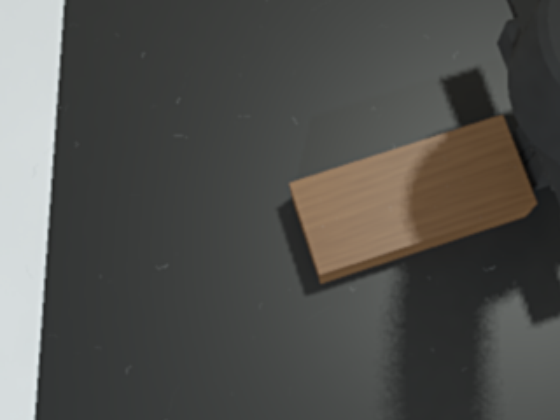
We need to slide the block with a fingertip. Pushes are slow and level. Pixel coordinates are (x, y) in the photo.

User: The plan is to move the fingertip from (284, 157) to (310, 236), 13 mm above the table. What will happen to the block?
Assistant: It slides, and turns counterclockwise by about 30° (seen from above).
